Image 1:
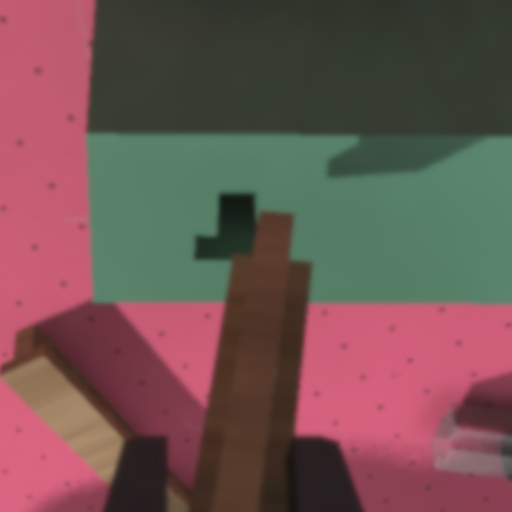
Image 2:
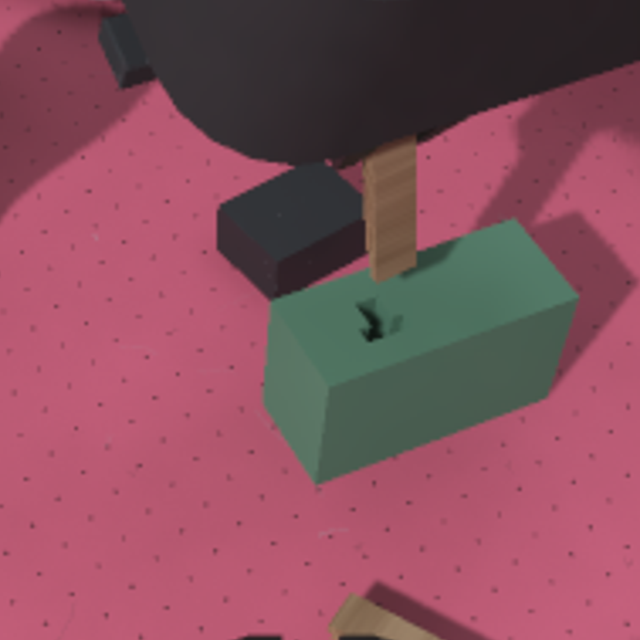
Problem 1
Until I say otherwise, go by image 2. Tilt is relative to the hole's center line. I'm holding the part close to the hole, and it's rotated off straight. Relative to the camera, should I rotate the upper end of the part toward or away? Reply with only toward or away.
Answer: away
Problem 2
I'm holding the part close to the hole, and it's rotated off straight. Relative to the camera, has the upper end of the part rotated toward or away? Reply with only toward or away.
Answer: toward
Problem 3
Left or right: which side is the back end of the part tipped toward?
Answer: Left
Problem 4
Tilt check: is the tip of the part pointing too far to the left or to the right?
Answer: right
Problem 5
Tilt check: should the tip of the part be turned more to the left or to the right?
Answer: left
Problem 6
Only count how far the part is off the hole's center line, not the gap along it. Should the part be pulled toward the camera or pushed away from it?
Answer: pulled
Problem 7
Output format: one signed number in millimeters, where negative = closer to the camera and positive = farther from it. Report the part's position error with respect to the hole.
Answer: 6.7
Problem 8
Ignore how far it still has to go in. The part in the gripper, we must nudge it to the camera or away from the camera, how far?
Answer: To the camera, 6.7 mm.
